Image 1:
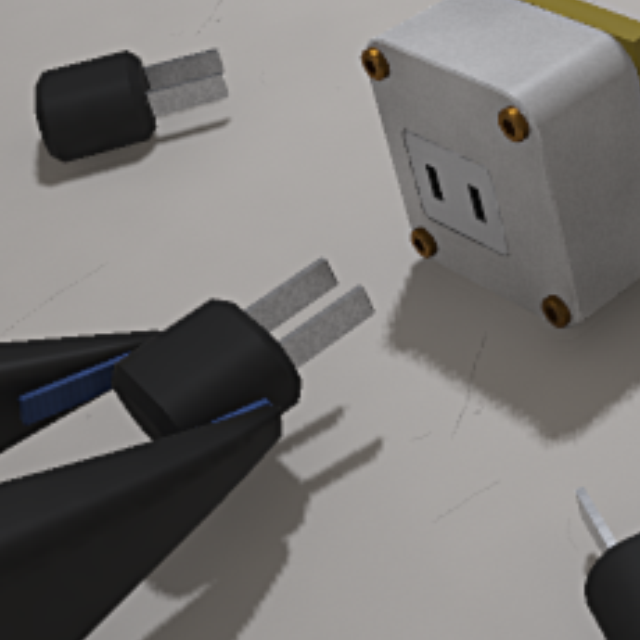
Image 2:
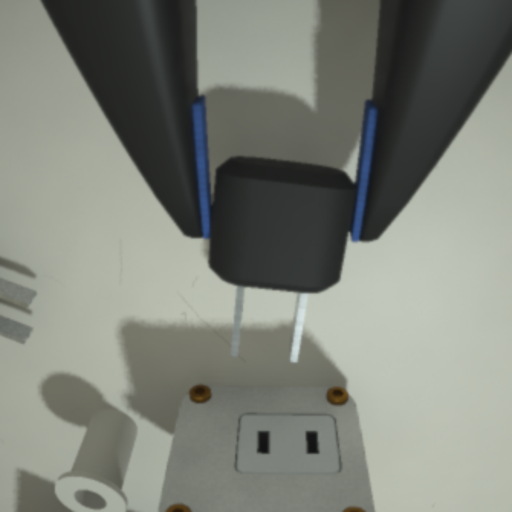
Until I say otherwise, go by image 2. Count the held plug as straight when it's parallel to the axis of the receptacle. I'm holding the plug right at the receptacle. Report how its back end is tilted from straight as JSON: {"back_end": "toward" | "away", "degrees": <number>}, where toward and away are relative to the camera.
{"back_end": "away", "degrees": 7}
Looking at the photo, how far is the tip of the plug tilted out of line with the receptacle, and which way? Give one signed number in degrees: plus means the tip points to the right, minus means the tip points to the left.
-6°
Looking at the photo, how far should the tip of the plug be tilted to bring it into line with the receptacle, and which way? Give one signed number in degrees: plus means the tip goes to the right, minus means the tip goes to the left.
6°
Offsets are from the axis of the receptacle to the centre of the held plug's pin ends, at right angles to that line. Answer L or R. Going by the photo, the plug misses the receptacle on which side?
L
